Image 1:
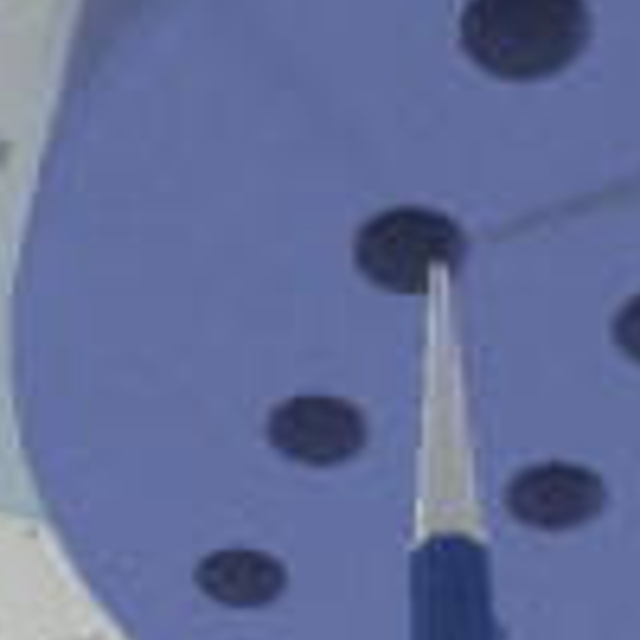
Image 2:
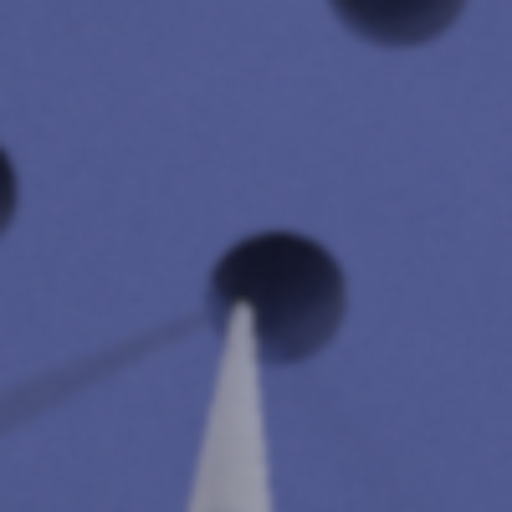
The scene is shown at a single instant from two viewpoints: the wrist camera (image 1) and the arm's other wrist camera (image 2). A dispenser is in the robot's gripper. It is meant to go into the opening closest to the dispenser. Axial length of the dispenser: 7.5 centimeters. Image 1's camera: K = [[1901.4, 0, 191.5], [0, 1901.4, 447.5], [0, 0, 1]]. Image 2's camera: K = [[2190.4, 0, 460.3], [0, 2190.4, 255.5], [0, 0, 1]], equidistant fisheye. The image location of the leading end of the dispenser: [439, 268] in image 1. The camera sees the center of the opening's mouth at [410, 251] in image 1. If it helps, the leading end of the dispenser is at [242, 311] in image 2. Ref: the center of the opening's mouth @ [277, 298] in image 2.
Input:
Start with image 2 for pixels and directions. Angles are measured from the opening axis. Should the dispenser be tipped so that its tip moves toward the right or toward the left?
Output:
Its tip should move toward the left.

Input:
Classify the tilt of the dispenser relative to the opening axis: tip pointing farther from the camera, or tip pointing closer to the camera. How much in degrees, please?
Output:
4° closer

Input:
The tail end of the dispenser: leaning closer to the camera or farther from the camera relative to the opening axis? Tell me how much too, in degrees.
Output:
4° farther

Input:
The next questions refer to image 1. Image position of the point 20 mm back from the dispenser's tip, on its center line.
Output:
[444, 407]

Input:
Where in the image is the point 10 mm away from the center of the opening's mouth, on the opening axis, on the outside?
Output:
[407, 322]

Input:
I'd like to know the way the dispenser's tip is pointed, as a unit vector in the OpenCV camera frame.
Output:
[0.07, -0.68, 0.73]

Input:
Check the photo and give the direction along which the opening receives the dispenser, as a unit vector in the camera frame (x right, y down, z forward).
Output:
[0.10, -0.73, 0.67]

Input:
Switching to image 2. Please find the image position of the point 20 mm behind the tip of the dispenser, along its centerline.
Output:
[235, 425]

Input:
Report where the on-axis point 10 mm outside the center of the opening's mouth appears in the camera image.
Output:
[280, 342]

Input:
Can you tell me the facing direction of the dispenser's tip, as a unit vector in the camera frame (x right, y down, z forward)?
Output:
[-0.07, -0.37, 0.92]

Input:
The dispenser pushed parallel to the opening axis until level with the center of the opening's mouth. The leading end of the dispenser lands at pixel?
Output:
[241, 301]

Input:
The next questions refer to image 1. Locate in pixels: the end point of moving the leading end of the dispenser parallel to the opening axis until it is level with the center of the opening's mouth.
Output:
[439, 250]
